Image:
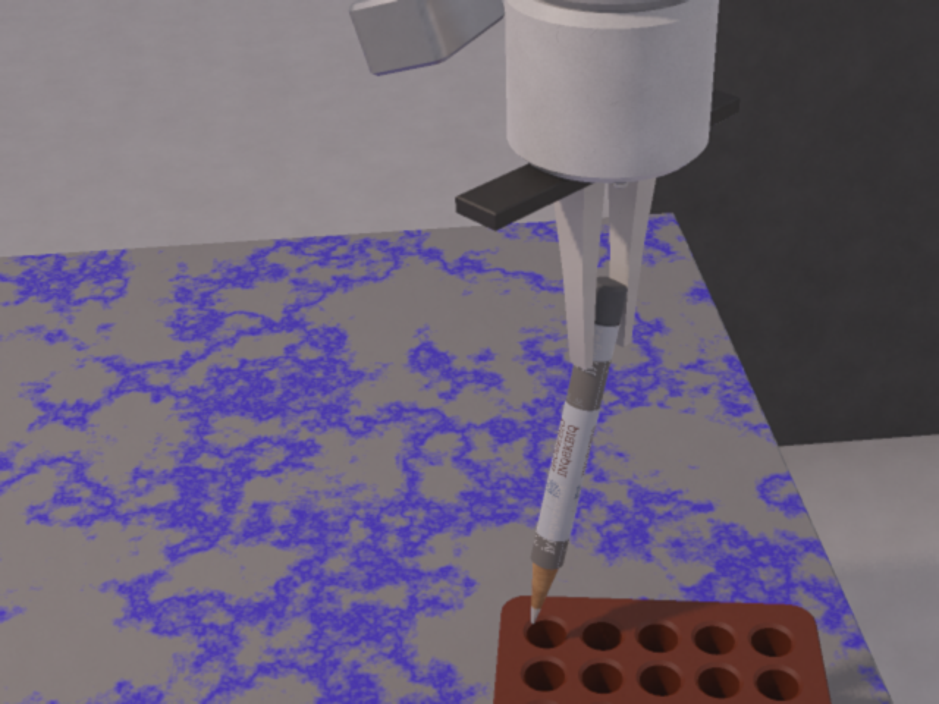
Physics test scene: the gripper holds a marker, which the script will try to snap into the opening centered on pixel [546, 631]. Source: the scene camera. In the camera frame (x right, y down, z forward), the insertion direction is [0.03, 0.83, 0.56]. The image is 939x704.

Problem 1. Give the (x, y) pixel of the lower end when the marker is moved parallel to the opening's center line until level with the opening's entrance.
(532, 643)
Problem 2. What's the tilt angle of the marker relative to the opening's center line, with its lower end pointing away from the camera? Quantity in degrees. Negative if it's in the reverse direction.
-11
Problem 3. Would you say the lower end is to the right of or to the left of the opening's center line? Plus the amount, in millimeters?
left, 5 mm
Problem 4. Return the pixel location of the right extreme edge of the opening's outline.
(566, 631)
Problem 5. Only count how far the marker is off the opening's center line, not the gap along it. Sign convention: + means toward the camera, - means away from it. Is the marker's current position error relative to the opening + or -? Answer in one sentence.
The error is +.
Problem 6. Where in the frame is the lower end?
(532, 622)
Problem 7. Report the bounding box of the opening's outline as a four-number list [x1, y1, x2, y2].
[526, 617, 566, 646]
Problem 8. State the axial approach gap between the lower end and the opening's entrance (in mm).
12 mm
